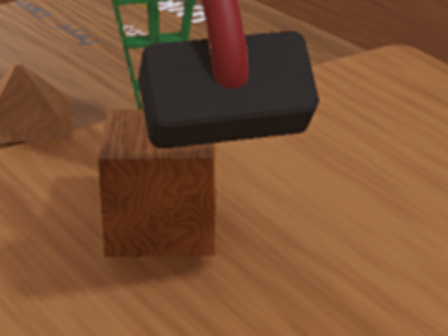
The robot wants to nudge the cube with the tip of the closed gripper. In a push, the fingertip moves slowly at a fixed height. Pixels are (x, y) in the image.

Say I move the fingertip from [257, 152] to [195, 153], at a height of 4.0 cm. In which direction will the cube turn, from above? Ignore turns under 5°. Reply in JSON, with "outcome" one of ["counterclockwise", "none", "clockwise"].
{"outcome": "none"}
